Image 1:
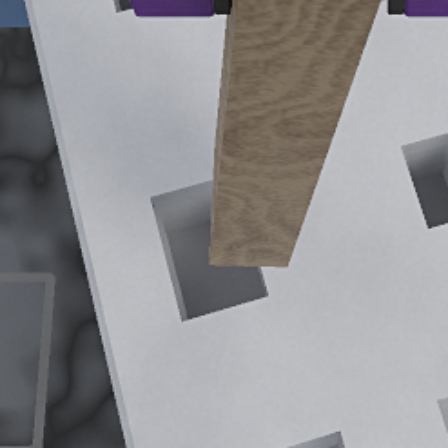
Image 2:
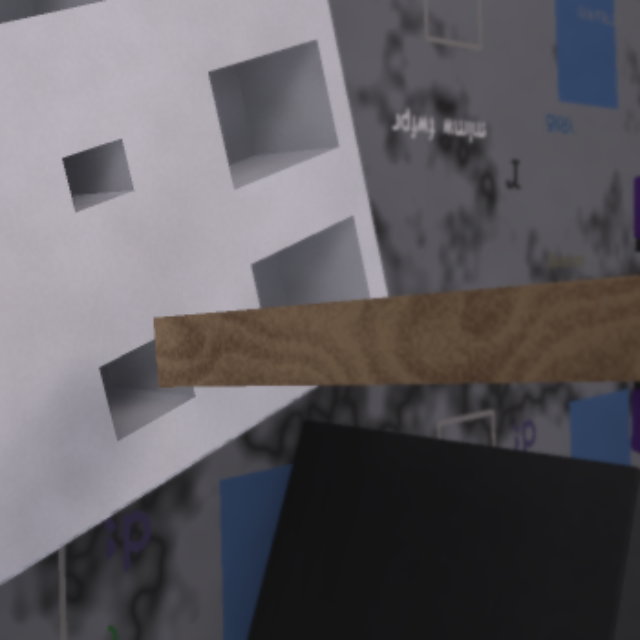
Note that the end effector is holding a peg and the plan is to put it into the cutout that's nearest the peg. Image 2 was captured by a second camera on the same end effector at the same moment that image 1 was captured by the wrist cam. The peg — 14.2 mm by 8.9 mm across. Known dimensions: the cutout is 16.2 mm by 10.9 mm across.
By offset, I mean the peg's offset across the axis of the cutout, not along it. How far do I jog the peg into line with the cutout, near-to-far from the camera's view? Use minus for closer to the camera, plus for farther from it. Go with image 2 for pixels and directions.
+3 mm
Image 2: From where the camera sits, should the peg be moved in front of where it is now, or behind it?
behind
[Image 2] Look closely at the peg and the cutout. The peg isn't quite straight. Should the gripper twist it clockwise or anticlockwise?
anticlockwise
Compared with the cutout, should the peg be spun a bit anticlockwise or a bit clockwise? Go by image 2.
anticlockwise
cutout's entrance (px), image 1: [208, 246]
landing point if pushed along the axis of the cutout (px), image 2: [137, 344]
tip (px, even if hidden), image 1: [250, 207]
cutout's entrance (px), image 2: [149, 382]
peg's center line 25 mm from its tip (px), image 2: [343, 341]
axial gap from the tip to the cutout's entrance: 11 mm
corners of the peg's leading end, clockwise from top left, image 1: [219, 153], [284, 155], [281, 263], [214, 261]
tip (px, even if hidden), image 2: [192, 349]
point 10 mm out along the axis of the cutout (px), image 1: [202, 226]
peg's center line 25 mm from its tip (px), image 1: [264, 135]
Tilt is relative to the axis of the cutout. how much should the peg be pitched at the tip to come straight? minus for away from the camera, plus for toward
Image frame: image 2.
+2°
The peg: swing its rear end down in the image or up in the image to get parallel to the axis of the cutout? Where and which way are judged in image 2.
down
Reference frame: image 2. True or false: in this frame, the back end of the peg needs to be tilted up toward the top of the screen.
False
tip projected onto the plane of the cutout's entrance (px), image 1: [254, 229]
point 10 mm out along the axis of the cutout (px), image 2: [200, 389]
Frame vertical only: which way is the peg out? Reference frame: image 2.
Toward the top
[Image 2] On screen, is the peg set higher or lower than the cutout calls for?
higher
